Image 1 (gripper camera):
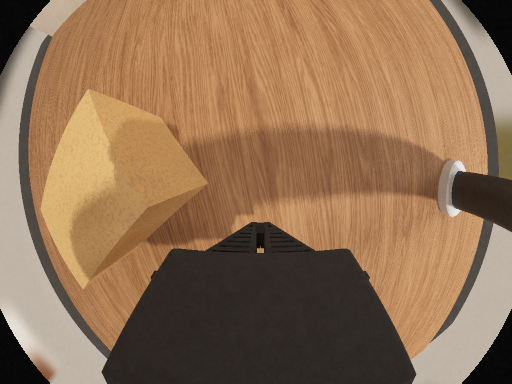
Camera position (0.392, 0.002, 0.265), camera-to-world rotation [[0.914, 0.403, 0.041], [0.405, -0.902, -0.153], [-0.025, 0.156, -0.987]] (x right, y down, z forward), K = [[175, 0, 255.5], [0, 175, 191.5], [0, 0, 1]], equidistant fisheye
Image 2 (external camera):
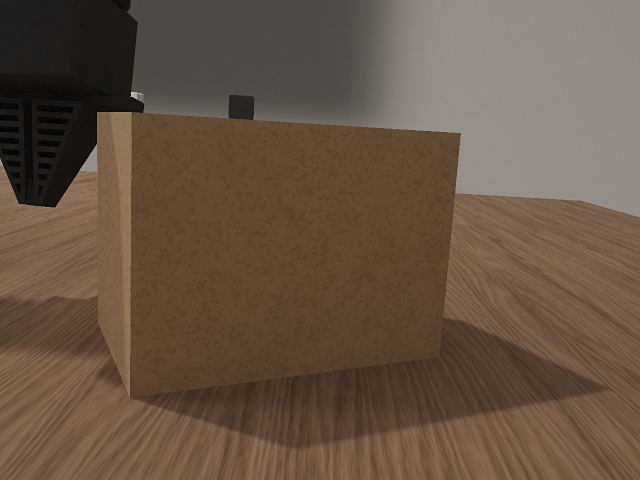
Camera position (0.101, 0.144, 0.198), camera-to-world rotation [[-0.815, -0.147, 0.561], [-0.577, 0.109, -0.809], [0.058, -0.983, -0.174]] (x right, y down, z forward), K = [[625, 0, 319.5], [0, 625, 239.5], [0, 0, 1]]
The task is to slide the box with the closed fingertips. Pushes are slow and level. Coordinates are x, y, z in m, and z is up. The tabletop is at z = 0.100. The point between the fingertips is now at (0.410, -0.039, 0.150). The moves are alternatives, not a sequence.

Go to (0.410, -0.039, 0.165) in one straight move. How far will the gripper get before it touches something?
All the way

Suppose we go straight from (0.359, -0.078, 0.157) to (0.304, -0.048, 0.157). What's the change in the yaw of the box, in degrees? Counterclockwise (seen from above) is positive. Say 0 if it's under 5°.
25
